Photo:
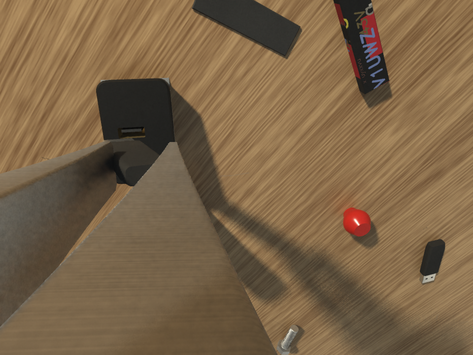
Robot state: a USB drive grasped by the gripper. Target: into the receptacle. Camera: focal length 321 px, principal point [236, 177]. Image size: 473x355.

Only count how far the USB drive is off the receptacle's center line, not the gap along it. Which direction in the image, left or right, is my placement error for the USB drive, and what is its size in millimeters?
Left, 2.7 mm
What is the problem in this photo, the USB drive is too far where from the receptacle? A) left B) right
A
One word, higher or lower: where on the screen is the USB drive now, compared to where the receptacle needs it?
lower
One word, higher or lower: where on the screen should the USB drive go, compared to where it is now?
higher
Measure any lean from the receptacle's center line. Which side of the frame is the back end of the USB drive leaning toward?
Right
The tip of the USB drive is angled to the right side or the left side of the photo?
It is angled to the left side.
